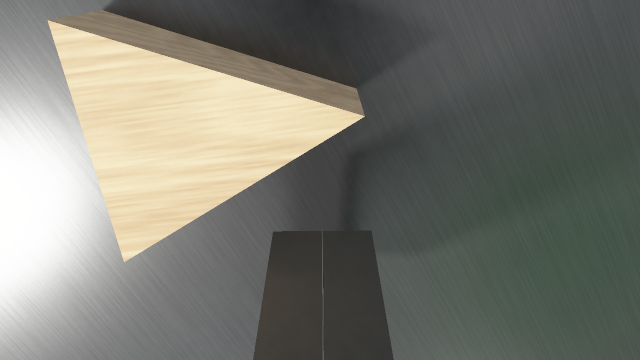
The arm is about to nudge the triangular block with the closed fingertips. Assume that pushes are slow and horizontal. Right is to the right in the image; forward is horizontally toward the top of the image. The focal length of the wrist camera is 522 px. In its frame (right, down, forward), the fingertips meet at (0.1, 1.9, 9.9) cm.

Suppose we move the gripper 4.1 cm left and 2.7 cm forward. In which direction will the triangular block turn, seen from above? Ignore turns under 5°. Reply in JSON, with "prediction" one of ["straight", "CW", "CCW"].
{"prediction": "CW"}
